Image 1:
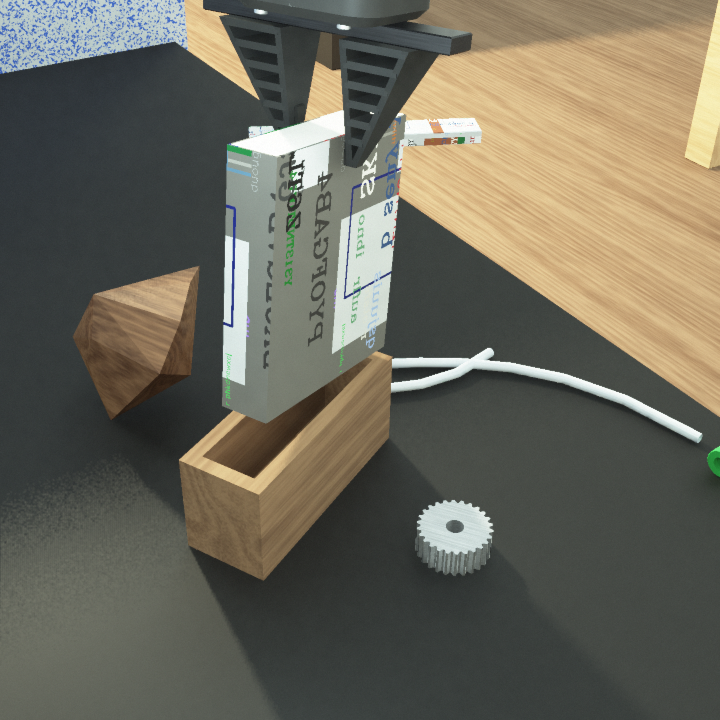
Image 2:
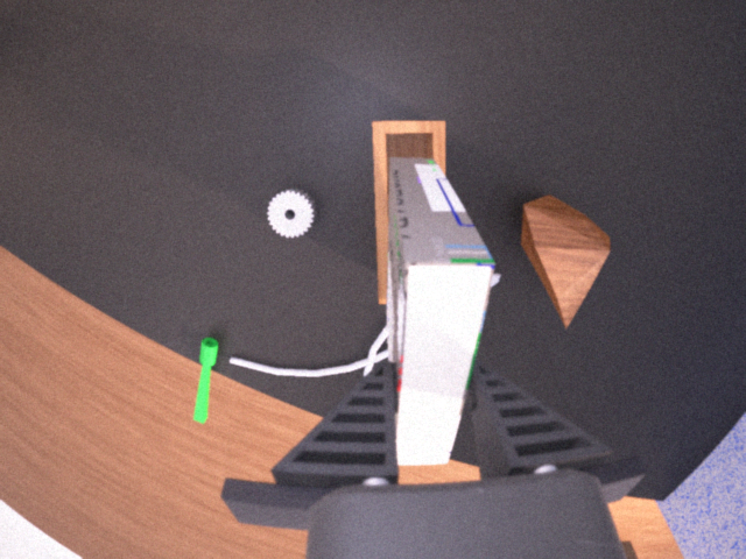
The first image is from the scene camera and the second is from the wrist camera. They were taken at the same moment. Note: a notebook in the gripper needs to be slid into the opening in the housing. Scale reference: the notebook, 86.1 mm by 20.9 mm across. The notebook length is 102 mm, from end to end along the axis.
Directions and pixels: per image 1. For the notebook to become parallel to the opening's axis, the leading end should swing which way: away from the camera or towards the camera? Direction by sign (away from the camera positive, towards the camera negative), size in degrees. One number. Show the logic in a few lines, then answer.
If it were straight, the notebook would be seen about 53° from end-on
It's seen about 62° from end-on
Its back end leans 62 - 53 = 9° away from the camera, so its leading end points towards the camera
Answer: 9
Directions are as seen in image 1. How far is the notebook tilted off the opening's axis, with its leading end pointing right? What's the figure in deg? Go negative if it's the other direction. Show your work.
Leading end at (308, 374)
50 mm back along its center line: (315, 260)
If it were straight, that would be at (306, 269)
The difference has a component of 8.9 px right
At about 2.6 px/mm, that's 8.9 / 2.6 = 3.4 mm
Its back end leans asin(3.4 / 50) = 4° that way, so its leading end points left
Answer: -4
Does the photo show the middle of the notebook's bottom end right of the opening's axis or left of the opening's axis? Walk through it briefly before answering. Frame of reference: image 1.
Leading end at (308, 374), opening at (292, 404)
Gap along the axis ≈ 10.5 mm
Pushed straight in, it lands at (308, 394)
Its miss has a component of 16.3 px right
Scale that way ≈ 2.42 px/mm
Offset = 16.3 / 2.42 = 6.7 mm
Answer: Right
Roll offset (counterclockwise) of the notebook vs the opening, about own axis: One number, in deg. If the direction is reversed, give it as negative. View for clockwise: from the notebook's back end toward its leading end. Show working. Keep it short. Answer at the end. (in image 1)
Across its leading end, its midline runs from (287, 366) to (329, 382)
Matched to the opening, that would run from (287, 366) to (330, 381)
So it's rolled about 2° clockwise
Answer: -2
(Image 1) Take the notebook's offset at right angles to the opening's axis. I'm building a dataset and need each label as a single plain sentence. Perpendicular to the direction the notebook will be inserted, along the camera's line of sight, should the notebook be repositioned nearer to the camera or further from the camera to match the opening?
It should be repositioned nearer to the camera.
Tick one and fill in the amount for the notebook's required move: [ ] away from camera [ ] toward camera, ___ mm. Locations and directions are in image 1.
Toward camera, 6.9 mm
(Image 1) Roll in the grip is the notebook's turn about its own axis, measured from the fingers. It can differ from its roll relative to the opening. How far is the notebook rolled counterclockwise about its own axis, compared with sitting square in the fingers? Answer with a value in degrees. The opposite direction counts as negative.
0
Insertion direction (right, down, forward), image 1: [-0.02, 0.81, 0.59]
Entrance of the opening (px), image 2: (410, 217)
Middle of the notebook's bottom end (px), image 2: (408, 239)
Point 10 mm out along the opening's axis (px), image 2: (411, 221)
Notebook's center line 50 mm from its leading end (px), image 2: (417, 293)
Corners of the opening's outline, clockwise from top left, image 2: (385, 133), (433, 132), (431, 293), (389, 293)
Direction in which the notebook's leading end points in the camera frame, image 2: [0.00, -0.53, 0.85]
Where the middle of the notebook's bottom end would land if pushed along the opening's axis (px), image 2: (407, 234)
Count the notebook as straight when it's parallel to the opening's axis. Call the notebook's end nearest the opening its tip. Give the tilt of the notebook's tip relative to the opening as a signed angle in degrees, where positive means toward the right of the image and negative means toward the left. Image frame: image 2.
-2°
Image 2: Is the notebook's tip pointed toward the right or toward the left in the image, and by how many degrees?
Toward the left, 2°
